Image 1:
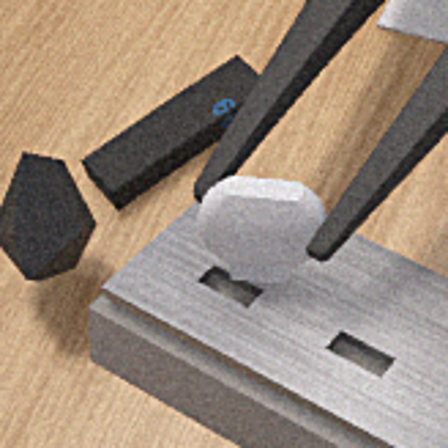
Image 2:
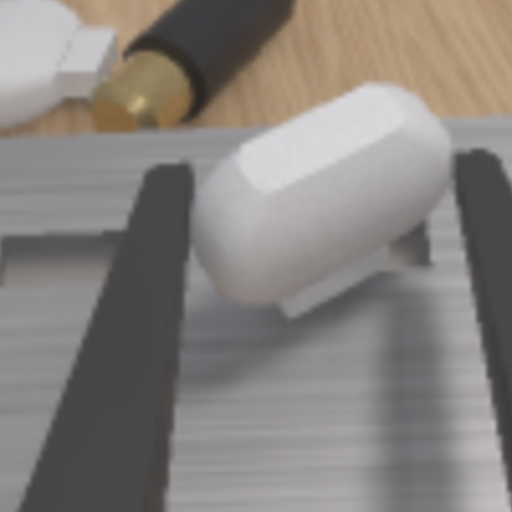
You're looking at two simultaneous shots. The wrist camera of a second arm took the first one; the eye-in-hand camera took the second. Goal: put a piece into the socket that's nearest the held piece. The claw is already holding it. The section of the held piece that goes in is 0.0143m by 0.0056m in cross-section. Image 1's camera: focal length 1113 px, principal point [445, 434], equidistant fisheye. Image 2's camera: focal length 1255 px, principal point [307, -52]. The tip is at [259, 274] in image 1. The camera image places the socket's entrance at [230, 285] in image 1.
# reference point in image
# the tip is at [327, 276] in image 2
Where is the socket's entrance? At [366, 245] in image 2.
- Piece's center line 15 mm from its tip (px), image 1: [262, 231]
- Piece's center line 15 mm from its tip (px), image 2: [324, 209]
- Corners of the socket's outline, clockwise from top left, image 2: [302, 223], [426, 217], [432, 268], [304, 274]
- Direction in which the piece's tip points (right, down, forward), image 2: [0.03, 0.70, 0.71]
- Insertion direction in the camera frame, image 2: [0.03, 0.70, 0.71]
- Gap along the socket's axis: 2.5 mm
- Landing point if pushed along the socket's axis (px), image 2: [328, 286]
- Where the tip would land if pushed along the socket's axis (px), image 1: [259, 281]
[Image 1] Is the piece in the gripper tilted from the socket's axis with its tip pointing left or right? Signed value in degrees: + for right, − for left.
0
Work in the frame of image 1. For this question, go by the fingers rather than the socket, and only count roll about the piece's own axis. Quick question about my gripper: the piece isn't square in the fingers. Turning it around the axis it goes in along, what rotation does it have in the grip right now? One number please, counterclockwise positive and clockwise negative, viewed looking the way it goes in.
29°
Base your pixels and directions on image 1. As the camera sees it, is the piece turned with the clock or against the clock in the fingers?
against
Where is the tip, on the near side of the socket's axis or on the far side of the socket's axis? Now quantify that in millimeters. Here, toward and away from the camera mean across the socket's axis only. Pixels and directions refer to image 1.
1.8 mm to the far side
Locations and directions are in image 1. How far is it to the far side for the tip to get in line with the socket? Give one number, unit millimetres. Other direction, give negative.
-1.8
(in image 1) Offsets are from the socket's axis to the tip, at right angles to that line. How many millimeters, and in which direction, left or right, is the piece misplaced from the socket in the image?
7.4 mm, right
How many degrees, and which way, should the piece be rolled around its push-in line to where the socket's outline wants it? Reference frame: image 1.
29° clockwise.
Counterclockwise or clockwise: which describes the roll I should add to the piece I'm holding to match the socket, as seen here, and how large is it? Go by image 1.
Clockwise, 29°.
